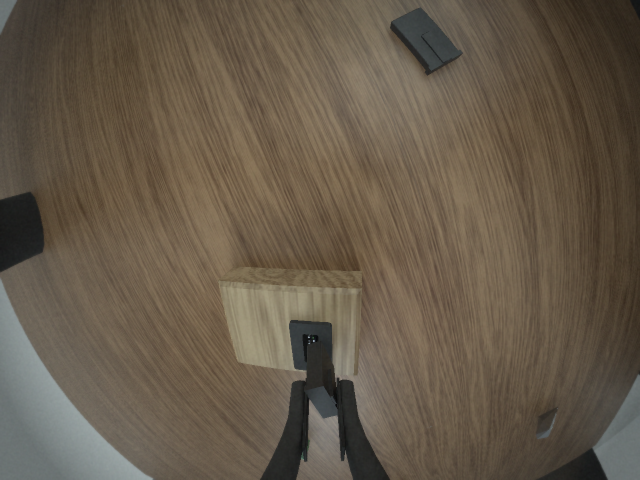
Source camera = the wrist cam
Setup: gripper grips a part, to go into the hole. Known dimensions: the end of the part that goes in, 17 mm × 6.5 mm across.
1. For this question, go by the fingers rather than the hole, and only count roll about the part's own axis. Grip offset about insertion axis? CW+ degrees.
-20°
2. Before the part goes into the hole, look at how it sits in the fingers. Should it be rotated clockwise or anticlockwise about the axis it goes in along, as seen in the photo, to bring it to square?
It should be rotated clockwise.
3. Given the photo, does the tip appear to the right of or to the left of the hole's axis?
right
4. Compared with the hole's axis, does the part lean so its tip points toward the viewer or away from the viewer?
away
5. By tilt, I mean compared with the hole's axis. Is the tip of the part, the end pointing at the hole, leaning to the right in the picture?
No
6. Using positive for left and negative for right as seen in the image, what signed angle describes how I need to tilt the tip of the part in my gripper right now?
-10°
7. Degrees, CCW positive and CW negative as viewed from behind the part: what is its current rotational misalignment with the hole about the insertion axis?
19°
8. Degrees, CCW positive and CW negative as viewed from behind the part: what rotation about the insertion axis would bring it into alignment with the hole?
-19°
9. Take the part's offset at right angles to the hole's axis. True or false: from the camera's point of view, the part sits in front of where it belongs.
True
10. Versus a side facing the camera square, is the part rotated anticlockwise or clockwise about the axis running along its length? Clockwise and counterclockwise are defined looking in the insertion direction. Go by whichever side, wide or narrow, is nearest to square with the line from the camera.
anticlockwise
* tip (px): (321, 355)
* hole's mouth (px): (311, 349)
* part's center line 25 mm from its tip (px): (323, 398)
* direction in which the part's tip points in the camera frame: [-0.04, -0.25, 0.97]
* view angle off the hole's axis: 43°
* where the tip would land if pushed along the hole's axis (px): (322, 350)
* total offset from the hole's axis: 5.0 mm
